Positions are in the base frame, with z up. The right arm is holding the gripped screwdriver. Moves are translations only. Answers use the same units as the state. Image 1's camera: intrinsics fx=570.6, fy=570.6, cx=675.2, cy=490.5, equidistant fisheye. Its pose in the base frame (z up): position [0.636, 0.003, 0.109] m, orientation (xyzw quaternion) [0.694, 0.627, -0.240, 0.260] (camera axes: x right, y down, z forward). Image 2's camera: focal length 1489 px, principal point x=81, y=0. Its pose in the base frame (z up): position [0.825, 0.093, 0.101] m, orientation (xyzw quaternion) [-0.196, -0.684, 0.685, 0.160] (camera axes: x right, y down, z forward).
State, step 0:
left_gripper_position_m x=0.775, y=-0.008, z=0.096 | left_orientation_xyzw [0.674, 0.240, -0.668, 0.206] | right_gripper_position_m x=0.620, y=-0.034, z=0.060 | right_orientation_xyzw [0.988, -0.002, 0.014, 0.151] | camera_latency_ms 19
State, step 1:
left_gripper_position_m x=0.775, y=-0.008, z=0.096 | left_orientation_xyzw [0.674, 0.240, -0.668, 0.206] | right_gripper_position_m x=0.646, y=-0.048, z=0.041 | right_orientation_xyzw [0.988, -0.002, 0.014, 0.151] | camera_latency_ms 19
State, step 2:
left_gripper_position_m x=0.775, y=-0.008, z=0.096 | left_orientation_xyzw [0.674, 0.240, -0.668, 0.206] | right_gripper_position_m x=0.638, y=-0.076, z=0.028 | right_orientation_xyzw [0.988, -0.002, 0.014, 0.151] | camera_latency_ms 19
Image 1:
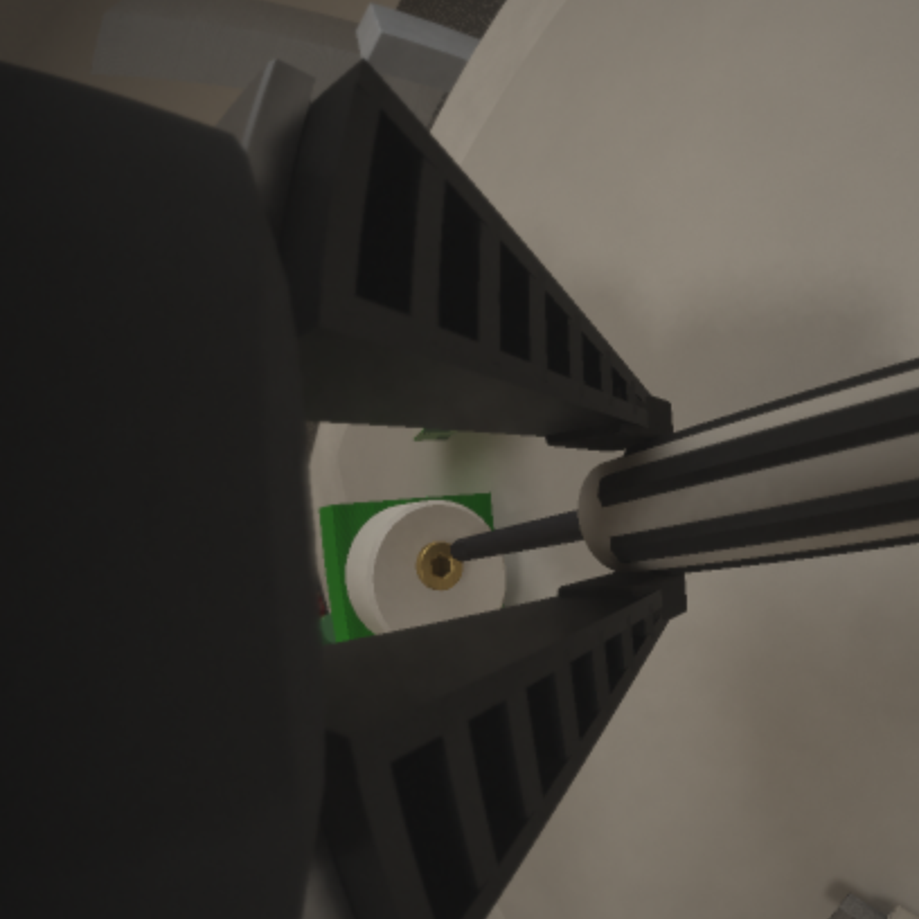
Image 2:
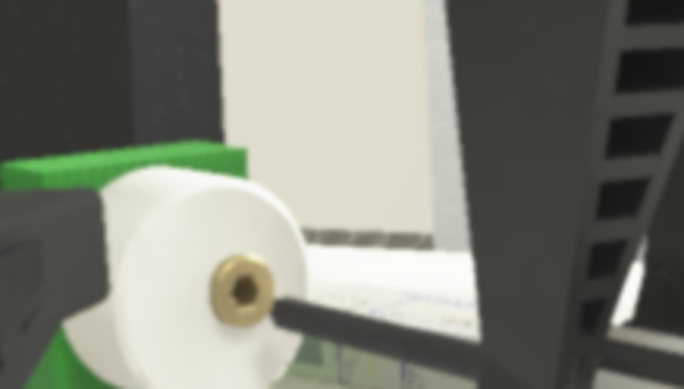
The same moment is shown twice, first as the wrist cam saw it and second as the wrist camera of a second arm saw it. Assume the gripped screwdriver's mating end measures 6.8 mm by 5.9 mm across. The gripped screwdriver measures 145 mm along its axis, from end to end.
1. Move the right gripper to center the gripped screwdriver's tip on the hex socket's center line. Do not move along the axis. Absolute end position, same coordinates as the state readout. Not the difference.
x=0.642, y=-0.076, z=0.032
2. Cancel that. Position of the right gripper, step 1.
x=0.646, y=-0.048, z=0.041
